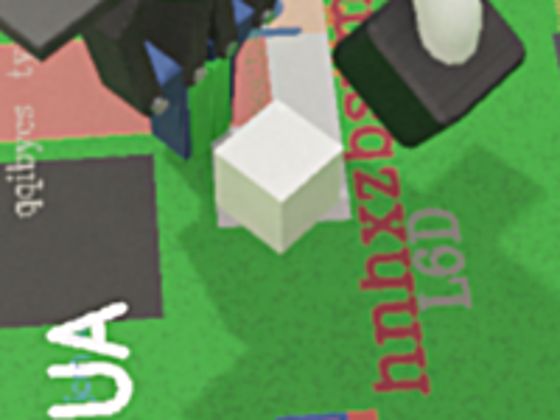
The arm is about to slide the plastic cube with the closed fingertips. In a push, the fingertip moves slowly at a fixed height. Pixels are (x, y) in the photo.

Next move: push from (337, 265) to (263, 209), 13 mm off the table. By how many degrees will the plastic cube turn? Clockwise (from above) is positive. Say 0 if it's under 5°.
18
